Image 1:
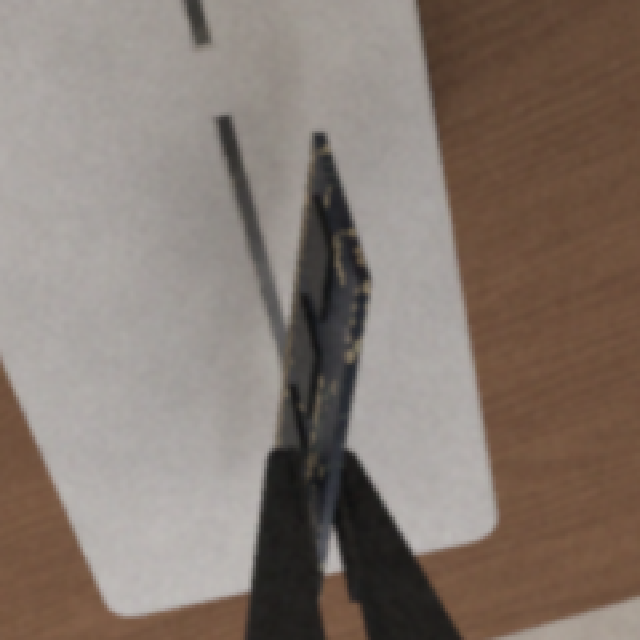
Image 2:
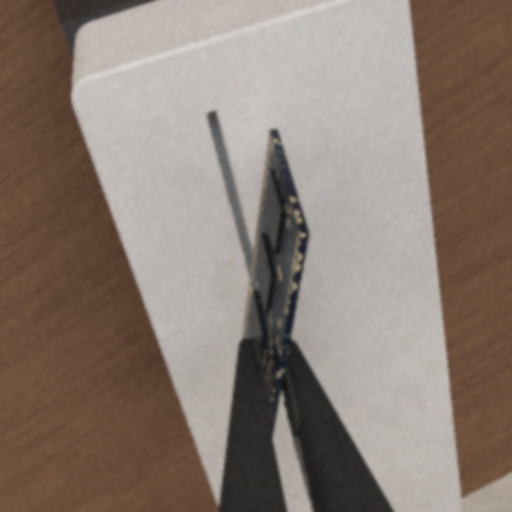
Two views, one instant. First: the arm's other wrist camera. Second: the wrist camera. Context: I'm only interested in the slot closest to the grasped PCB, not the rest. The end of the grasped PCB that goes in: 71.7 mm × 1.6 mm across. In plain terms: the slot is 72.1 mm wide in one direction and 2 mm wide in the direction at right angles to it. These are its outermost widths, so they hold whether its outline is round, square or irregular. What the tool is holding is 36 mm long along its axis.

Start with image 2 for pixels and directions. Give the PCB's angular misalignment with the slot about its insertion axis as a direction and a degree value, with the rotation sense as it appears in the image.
clockwise 17.8 deg
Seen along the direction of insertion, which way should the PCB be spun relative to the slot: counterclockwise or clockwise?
It should be spun counterclockwise.
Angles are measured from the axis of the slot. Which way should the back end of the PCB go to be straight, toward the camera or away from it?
Toward the camera, by 2.1°.
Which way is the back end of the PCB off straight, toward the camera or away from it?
Away from the camera, by 2.1°.
